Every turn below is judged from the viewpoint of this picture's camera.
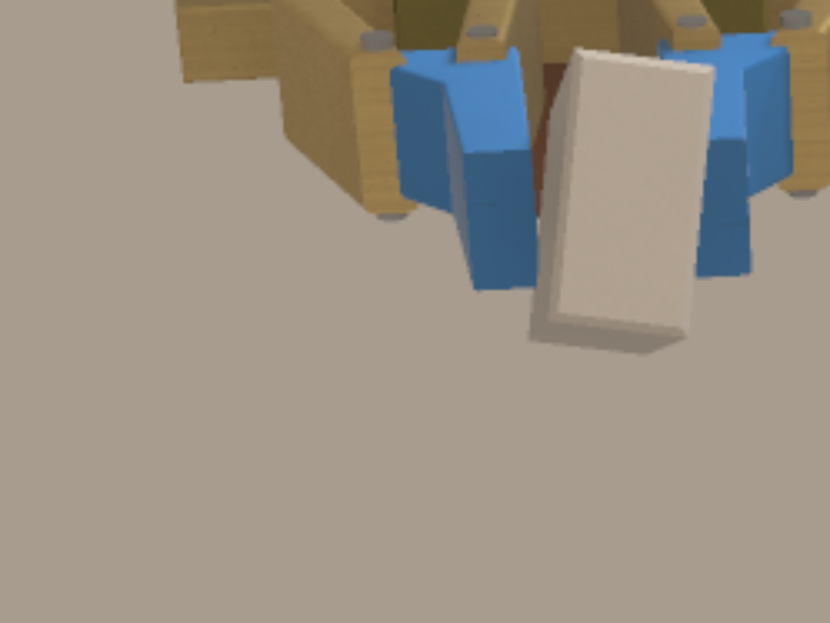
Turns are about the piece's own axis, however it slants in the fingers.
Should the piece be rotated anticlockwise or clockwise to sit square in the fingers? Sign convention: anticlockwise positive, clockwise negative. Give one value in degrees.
10
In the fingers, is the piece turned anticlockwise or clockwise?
clockwise
